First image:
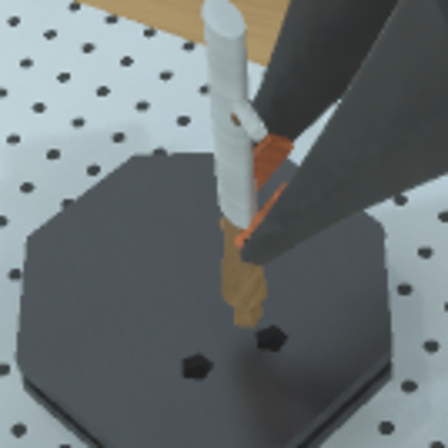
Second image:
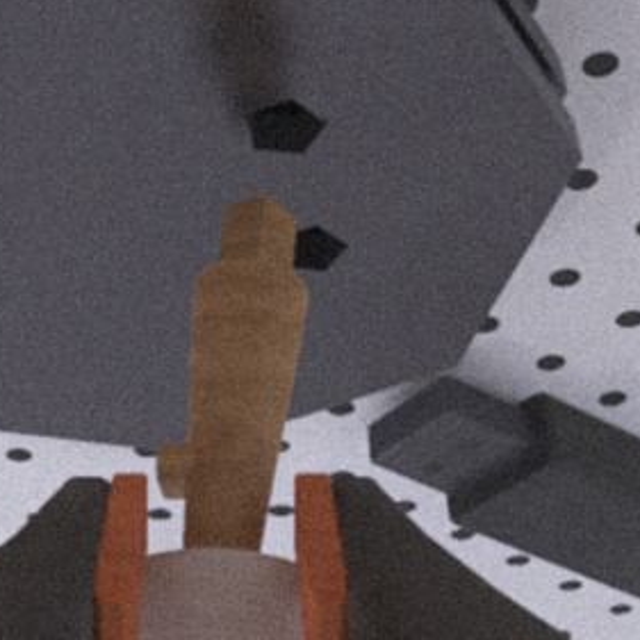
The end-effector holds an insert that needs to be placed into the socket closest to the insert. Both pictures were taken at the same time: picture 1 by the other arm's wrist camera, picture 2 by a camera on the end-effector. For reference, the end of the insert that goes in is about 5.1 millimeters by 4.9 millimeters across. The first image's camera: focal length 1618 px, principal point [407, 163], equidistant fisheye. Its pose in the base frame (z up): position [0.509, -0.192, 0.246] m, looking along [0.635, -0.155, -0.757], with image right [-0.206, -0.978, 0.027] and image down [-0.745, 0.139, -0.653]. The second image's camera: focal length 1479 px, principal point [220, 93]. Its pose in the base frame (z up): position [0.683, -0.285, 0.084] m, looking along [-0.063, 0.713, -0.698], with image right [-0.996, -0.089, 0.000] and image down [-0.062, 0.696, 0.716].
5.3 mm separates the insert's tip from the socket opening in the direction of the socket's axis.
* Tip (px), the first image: [246, 318]
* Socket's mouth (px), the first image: [271, 338]
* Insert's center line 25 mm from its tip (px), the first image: [238, 217]
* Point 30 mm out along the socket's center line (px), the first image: [263, 234]
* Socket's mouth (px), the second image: [284, 128]
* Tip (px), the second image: [259, 218]
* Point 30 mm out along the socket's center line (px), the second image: [300, 506]
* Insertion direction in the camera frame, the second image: [0.00, -0.72, 0.70]
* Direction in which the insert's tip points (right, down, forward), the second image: [0.11, -0.70, 0.71]
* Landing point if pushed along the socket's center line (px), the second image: [258, 162]
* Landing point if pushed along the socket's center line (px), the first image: [248, 335]

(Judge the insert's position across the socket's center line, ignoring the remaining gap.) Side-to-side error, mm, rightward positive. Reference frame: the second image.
-2.0 mm

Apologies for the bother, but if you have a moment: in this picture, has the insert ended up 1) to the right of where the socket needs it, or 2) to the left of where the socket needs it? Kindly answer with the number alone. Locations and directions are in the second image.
2

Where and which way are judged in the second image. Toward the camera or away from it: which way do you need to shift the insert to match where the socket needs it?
Toward

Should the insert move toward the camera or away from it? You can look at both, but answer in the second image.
toward

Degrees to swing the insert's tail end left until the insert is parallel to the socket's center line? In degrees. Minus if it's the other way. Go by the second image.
-6

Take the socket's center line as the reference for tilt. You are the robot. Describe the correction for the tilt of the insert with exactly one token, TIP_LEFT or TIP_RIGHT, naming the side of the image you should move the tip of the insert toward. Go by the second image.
TIP_LEFT

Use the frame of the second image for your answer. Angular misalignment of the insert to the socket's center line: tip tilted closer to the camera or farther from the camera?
Farther

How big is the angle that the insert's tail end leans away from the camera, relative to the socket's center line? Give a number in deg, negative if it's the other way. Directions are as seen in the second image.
-2

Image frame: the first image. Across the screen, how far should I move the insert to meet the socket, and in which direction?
4.0 mm to the right

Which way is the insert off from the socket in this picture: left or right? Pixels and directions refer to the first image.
left
